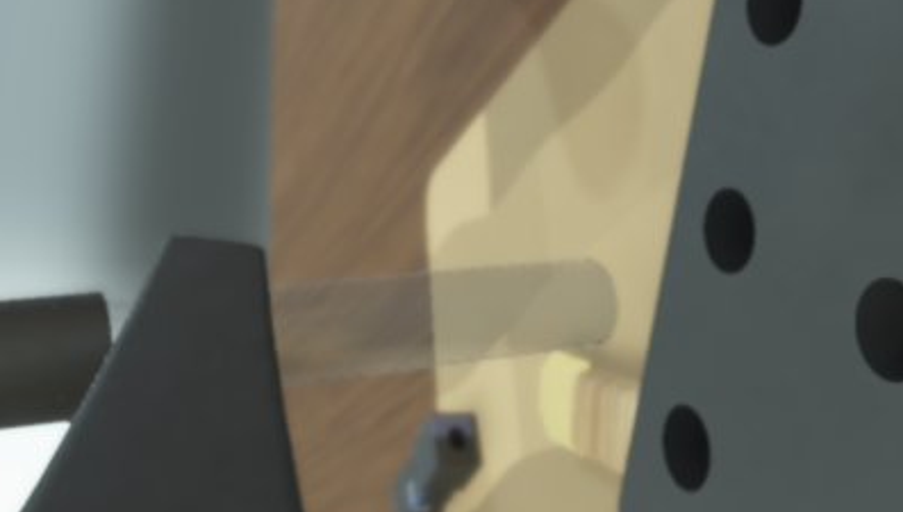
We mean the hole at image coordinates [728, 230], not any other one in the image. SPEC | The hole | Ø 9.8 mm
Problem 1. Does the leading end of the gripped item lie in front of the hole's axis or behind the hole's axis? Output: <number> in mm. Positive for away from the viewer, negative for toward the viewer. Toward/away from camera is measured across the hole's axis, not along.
-7.4

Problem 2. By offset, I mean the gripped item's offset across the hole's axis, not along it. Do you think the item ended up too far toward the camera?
Yes

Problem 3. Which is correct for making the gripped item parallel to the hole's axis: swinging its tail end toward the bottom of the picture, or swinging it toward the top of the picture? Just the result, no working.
Up
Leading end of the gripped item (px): (597, 301)
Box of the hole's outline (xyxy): [703, 187, 755, 274]
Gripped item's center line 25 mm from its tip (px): (365, 325)
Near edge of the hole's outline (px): (755, 229)
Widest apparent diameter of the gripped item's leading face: 80 px
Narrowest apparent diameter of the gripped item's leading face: 39 px
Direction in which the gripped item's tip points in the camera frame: [0.91, 0.01, 0.41]
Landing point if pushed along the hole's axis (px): (773, 299)
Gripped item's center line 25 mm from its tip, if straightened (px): (365, 303)
